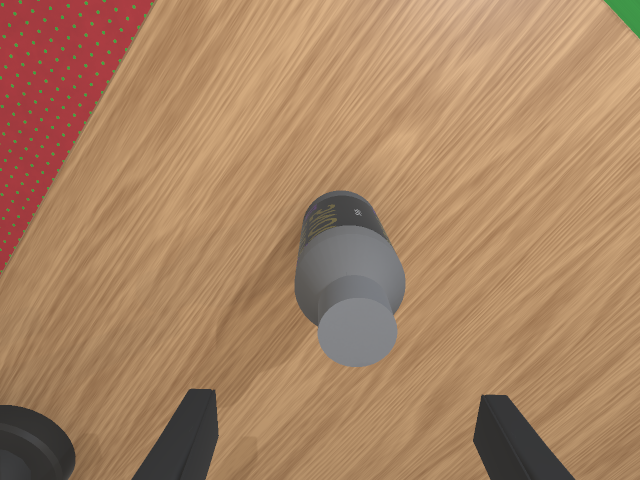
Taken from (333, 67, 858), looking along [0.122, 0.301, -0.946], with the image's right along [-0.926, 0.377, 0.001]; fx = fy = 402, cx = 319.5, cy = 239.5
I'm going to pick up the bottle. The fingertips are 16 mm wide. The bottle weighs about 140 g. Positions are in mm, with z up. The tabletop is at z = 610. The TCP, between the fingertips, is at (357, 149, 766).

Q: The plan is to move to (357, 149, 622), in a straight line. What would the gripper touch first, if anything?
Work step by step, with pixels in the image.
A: Path of the gripper's tip: (347, 415) to (332, 245)
Height above the table: 156 mm to 12 mm
After 134 mm, the body of the gripper hits the bottle at (352, 366).
Answer: The bottle

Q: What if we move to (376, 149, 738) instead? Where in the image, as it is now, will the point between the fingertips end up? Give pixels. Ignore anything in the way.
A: (293, 374)

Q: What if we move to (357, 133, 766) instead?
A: (327, 373)
